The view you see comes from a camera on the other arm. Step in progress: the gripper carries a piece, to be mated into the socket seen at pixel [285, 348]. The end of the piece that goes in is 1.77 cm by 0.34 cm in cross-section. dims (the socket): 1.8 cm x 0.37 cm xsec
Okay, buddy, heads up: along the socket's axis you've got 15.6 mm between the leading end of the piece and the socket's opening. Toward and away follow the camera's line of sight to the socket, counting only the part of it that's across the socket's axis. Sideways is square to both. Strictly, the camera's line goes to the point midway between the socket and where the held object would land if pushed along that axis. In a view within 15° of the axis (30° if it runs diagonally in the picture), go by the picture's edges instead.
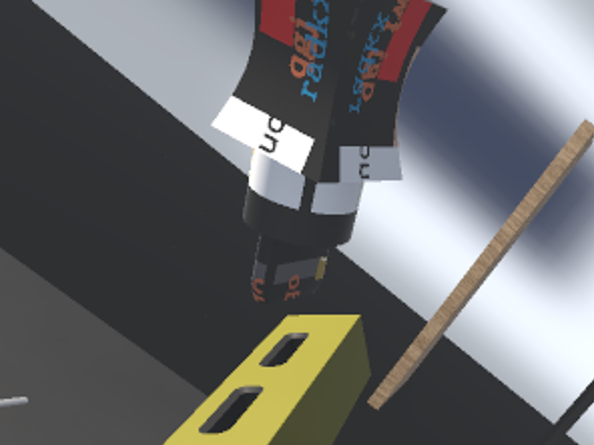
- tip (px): (285,295)
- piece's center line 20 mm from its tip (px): (306,193)
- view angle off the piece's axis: 66°
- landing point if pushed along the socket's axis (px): (302,370)
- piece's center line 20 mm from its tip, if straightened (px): (260,184)
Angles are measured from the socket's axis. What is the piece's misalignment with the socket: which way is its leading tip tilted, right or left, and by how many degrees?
Left, 21 degrees
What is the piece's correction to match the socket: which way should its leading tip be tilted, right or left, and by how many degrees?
Right, 21 degrees
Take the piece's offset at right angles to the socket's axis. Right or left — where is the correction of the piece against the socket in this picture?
Left
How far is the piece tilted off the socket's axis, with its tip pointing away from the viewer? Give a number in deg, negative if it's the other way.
9
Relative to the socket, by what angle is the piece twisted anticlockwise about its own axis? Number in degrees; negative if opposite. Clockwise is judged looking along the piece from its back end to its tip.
-21
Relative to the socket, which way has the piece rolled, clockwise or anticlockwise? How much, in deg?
21° clockwise
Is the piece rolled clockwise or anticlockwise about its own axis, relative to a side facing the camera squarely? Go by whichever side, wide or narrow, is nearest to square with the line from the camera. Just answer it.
clockwise
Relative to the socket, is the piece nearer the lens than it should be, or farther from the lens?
Nearer
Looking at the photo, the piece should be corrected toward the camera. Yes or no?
No
